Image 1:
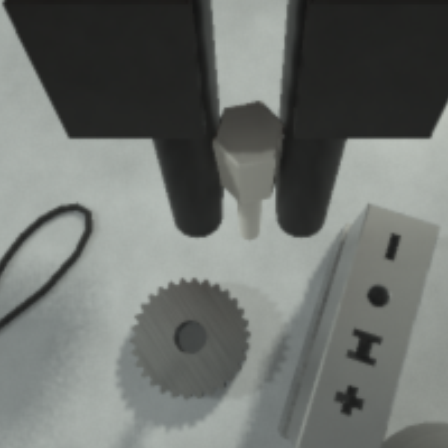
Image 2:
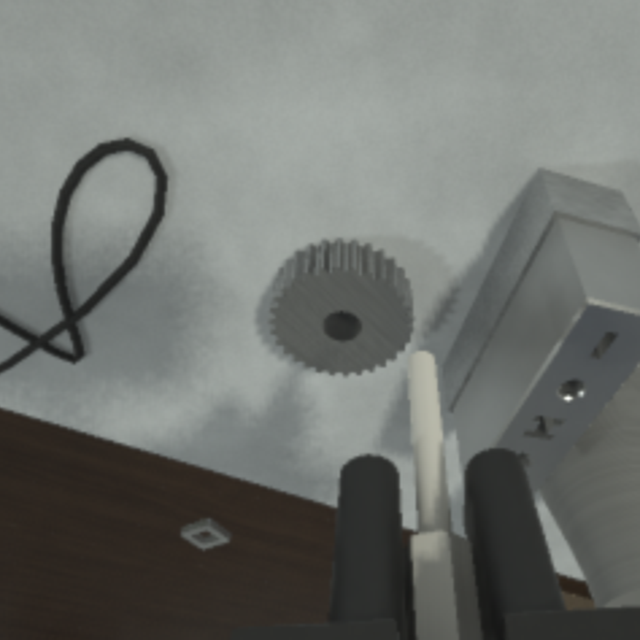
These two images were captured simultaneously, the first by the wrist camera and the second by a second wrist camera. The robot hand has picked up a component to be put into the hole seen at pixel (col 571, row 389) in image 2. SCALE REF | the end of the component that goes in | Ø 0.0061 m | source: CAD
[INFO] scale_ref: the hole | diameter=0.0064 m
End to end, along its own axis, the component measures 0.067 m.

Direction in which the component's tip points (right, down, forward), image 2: [-0.05, -0.74, 0.67]
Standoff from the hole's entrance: 6 mm
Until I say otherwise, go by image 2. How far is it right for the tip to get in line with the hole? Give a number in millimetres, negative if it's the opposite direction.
33
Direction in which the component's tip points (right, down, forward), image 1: [0.00, 0.21, 0.98]
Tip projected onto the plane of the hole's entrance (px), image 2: (419, 342)
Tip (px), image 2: (421, 361)
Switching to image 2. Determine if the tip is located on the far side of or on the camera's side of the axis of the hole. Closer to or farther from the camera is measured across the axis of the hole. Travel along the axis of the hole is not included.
Camera's side
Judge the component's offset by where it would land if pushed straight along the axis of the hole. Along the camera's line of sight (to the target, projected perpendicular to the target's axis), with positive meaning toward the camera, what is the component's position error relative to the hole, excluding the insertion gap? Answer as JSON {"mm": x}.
{"mm": 26}
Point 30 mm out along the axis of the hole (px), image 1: (409, 281)
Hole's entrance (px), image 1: (378, 296)
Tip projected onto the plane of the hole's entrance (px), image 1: (249, 234)
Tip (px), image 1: (249, 230)
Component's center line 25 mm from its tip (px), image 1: (249, 205)
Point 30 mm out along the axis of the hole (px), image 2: (601, 489)
